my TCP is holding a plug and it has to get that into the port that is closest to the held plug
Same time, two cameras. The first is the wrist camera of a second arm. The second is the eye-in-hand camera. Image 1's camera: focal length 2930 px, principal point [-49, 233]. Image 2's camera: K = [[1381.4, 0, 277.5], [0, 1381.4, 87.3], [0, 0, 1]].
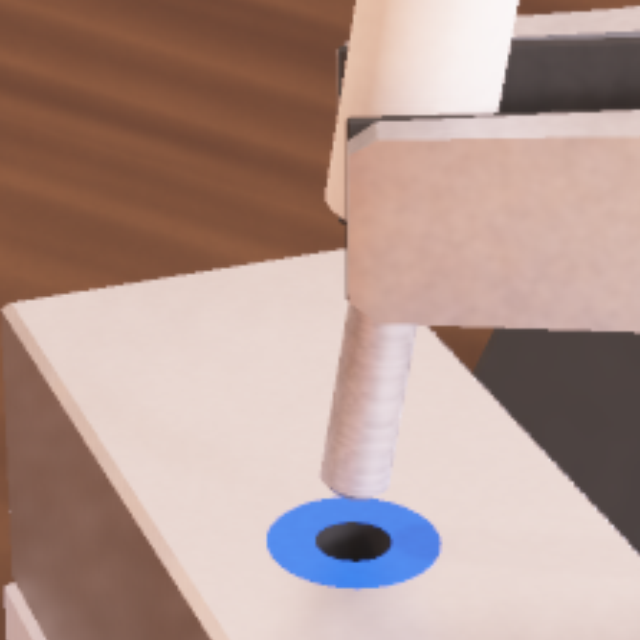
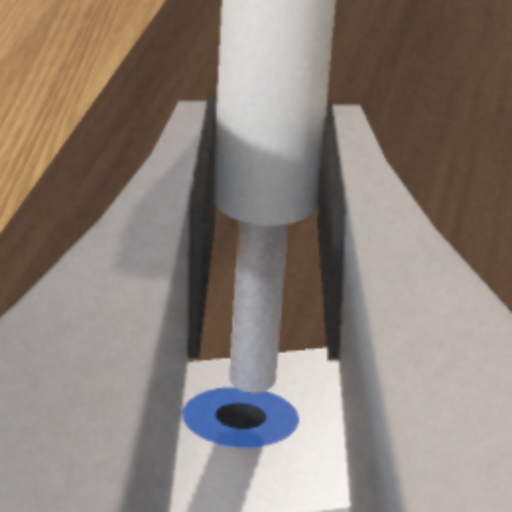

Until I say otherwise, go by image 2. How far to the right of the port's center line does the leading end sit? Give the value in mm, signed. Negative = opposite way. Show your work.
Leading end at [252, 383], port at [240, 416]
Gap along the axis ≈ 3.1 mm
Pushed straight in, it lands at [250, 416]
Its miss has a component of 9.2 px to the right
Scale that way ≈ 11.68 px/mm
Offset = 9.2 / 11.68 = 0.8 mm
Final answer: 0.8

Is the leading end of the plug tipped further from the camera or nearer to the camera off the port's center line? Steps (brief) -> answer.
If it were straight, the plug would be seen about 61° from end-on
It's seen about 53° from end-on
Its back end leans 61 - 53 = 8° nearer to the camera, so its leading end points further from the camera
Final answer: further
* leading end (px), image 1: [353, 487]
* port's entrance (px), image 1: [353, 542]
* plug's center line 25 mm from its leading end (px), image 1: [421, 88]
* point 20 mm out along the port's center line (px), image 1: [357, 227]
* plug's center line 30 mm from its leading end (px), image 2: [274, 60]
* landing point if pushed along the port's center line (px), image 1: [352, 534]
